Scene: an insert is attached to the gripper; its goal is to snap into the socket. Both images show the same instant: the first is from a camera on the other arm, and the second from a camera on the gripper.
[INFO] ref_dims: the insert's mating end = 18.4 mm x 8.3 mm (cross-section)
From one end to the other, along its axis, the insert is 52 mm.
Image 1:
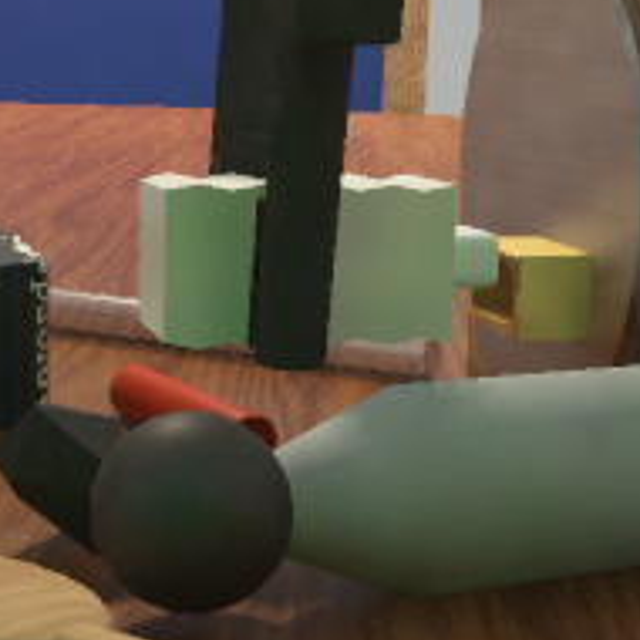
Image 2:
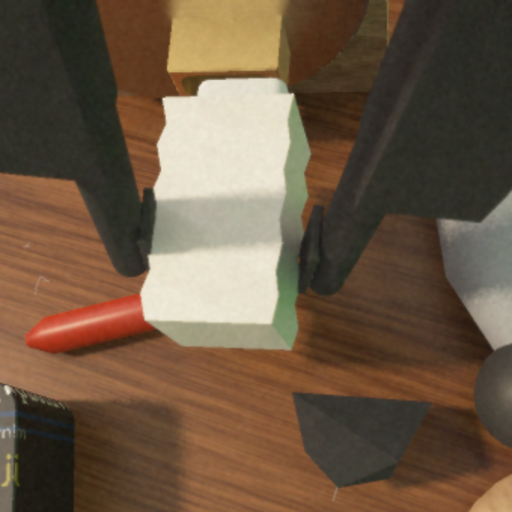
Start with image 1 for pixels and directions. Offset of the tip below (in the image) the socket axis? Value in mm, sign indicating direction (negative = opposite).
-5.1
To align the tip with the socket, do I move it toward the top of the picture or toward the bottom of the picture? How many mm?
down, 5.1 mm
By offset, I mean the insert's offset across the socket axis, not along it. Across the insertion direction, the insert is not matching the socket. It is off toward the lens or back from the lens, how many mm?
Toward the lens, 5.9 mm.
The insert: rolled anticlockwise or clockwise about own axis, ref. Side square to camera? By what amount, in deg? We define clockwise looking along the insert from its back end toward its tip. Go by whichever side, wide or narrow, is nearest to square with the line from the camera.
clockwise, 6 degrees
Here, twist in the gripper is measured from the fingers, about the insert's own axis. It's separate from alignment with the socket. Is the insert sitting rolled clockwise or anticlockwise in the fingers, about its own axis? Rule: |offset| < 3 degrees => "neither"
anticlockwise
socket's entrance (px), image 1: (491, 287)
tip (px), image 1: (479, 255)
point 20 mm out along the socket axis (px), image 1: (371, 288)
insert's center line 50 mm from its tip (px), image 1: (164, 257)
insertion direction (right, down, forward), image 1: [0.94, 0.00, 0.35]
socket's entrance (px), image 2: (228, 88)
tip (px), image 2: (244, 89)
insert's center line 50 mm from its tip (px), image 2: (223, 326)
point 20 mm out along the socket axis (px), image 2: (220, 174)
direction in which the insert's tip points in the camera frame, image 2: [0.07, -0.98, 0.18]
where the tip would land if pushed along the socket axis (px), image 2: (246, 72)
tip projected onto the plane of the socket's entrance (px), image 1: (503, 255)
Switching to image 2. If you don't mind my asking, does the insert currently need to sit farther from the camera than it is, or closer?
farther
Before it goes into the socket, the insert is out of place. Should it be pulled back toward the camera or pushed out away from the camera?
Pushed out
